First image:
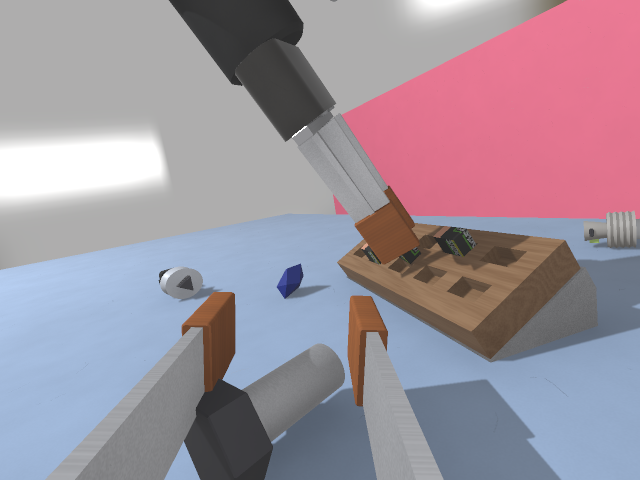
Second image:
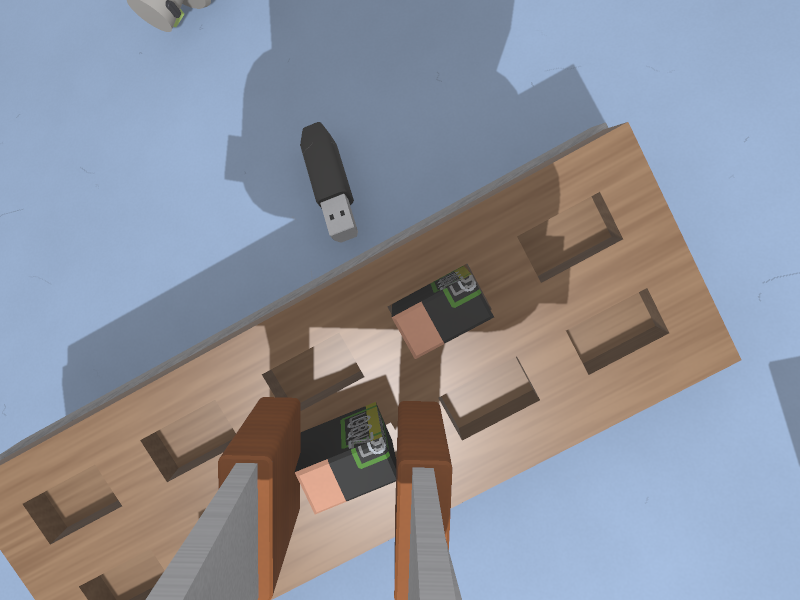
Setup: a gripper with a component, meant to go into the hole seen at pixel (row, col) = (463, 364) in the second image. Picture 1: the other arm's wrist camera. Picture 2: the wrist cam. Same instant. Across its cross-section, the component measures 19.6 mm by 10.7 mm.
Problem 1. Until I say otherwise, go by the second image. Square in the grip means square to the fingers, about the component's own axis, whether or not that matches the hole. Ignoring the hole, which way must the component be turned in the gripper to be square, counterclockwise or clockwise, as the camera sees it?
It must be turned clockwise in the gripper.

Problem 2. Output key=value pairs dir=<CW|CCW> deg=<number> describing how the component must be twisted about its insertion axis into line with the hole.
dir=CCW deg=7

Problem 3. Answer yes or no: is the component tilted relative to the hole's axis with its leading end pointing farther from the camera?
No

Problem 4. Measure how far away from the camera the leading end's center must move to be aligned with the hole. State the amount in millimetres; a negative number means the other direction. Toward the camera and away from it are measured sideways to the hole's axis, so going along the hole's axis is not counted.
7

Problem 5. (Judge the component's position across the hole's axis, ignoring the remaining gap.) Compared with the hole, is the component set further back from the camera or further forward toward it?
Further forward

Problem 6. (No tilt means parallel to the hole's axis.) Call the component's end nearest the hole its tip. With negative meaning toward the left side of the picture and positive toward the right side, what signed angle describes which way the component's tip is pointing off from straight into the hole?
-6°

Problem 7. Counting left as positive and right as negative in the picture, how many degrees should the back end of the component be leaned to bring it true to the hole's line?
6°
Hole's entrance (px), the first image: [401, 265]
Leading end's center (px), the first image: [409, 255]
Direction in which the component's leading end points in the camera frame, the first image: [0.65, 0.69, 0.33]
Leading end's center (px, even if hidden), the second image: [346, 435]
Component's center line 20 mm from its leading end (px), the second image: [348, 474]
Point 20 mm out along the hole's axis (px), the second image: [360, 501]
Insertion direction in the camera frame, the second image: [0.00, -0.16, 0.99]
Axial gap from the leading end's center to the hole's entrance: 1 mm
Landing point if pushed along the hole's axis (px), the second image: [346, 433]
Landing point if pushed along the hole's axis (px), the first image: [410, 256]

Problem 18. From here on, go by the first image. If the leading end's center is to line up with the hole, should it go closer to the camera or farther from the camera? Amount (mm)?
Closer, 3 mm

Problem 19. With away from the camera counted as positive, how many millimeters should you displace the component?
-3 mm

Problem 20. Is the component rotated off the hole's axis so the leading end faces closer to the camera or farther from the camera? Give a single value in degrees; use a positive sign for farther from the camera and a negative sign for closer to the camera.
5

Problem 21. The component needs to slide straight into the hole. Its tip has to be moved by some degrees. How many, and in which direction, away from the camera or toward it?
5 degrees, toward the camera.
